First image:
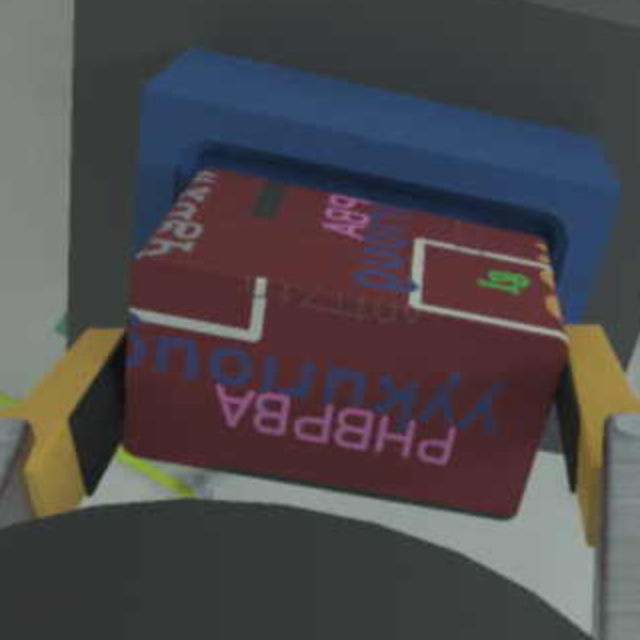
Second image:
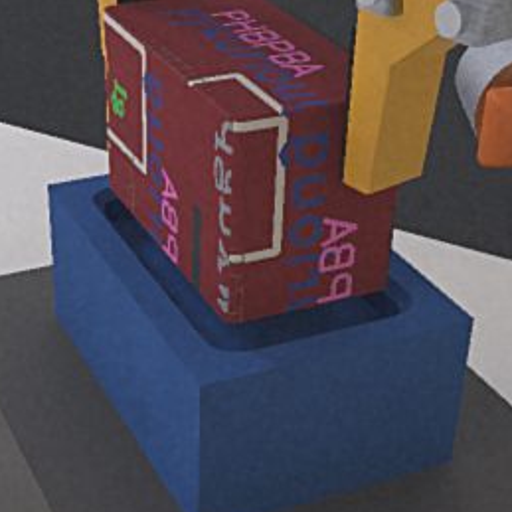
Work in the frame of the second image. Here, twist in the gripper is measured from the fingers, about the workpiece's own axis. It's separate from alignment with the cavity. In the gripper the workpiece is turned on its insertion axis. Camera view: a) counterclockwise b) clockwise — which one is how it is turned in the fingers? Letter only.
b

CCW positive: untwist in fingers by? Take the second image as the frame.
+13.0°

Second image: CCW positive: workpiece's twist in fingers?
-13.0°
